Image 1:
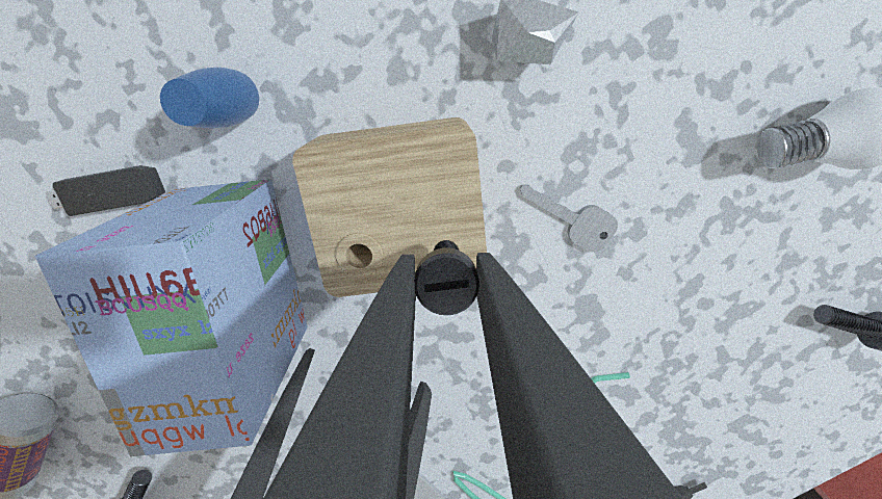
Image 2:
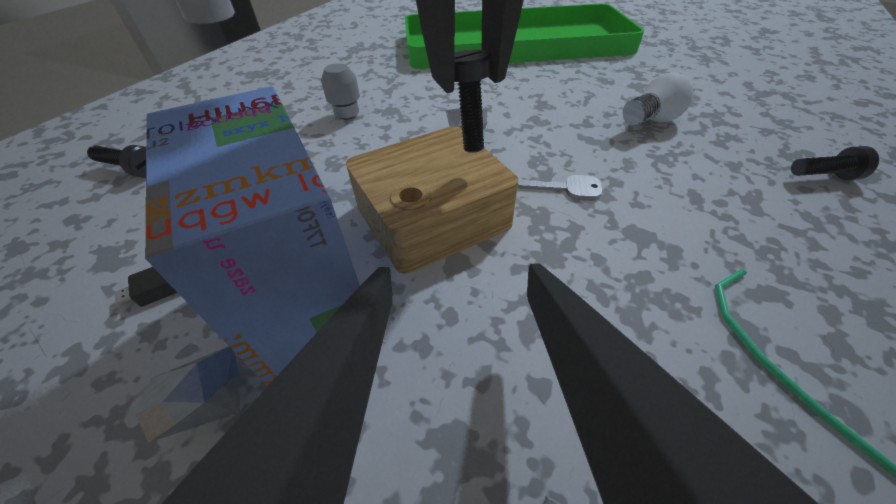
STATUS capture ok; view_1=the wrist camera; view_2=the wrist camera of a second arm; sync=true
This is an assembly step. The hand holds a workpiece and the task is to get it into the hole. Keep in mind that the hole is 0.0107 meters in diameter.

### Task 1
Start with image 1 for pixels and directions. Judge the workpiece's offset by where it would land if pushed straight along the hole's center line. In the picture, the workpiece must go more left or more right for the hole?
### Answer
More left
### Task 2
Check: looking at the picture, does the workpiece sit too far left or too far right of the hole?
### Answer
Too far right
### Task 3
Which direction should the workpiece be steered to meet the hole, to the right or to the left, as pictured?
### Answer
It should be steered to the left.
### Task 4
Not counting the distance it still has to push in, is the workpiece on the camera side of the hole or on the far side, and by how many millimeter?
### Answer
On the camera side, 12 mm.
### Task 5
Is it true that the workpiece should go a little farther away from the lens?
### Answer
Yes
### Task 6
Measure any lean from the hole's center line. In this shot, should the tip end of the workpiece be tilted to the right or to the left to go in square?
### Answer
It should be tilted to the left.
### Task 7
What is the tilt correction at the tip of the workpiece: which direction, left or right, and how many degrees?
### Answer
Left, 3.1°
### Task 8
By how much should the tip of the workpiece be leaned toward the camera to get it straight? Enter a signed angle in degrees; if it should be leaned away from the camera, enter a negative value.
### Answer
7.7°
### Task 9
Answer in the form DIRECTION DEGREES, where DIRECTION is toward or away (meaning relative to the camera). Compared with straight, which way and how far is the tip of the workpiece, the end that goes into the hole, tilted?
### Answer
away 7.7
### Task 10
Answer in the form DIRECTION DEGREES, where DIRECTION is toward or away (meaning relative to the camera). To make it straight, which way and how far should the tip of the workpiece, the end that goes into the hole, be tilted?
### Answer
toward 7.7
